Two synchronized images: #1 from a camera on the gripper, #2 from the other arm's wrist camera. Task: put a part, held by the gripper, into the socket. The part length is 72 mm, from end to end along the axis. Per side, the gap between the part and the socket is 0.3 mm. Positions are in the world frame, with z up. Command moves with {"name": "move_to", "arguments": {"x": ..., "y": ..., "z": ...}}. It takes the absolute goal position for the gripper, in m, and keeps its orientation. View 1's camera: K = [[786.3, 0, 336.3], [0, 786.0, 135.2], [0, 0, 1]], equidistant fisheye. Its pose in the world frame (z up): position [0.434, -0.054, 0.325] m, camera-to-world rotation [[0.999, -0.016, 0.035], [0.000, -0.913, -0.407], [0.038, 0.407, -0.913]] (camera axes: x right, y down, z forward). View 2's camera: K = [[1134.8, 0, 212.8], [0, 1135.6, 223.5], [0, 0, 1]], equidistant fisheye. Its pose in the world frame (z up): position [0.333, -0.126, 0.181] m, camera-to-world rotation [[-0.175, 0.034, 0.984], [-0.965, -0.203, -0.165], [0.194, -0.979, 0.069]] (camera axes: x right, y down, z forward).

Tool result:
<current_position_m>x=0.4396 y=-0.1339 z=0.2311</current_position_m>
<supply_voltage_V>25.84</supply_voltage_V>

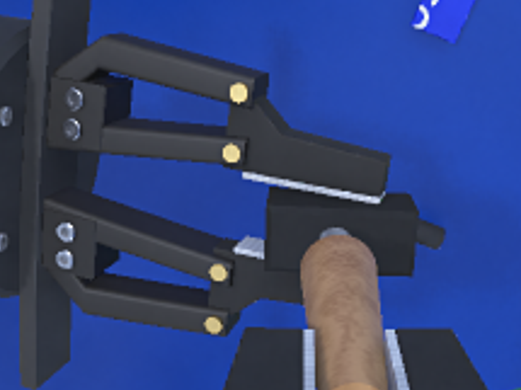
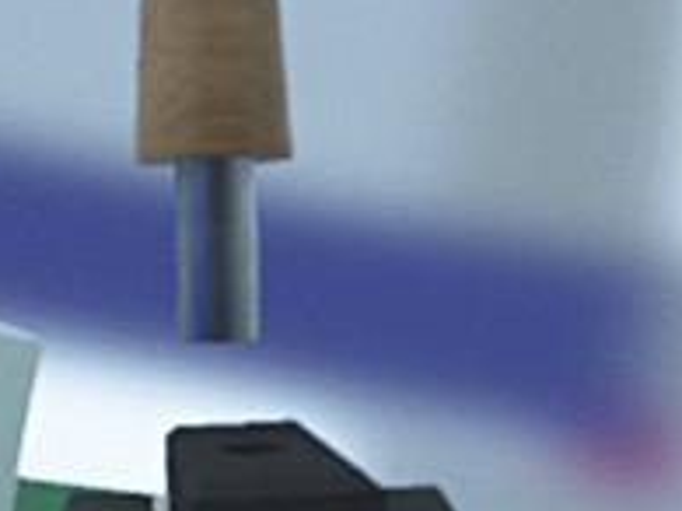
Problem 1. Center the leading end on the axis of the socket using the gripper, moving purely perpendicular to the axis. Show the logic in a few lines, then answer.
Now at x=0.4396 y=-0.1339 z=0.2311
Move by x=0.0004 y=-0.0036 z=0.0008
x: 0.4396 + 0.0004 = 0.4400
y: -0.1339 - 0.0036 = -0.1375
z: 0.2311 + 0.0008 = 0.2319
Answer: {"name": "move_to", "arguments": {"x": 0.4400, "y": -0.1375, "z": 0.2319}}
